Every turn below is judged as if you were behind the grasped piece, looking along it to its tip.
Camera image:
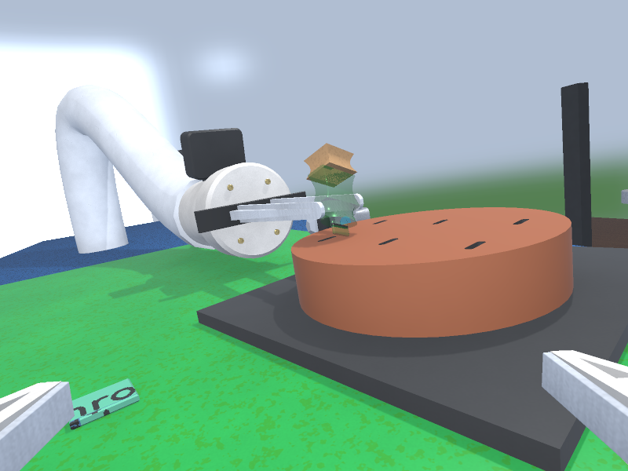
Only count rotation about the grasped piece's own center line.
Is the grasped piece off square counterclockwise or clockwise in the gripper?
Counterclockwise
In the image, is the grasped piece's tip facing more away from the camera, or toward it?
Toward
